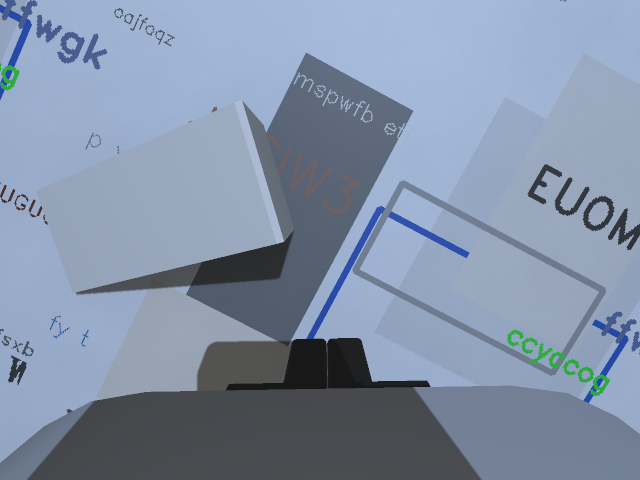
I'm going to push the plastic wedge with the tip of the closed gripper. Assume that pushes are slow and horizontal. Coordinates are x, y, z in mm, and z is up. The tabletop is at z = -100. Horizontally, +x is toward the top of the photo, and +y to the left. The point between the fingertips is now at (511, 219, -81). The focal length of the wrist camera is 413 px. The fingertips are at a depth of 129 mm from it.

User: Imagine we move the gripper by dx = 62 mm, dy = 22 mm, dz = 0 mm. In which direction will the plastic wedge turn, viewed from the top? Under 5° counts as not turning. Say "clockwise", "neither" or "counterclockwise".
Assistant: counterclockwise

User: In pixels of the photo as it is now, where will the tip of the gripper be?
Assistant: (254, 163)

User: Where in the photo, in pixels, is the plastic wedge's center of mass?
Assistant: (187, 201)
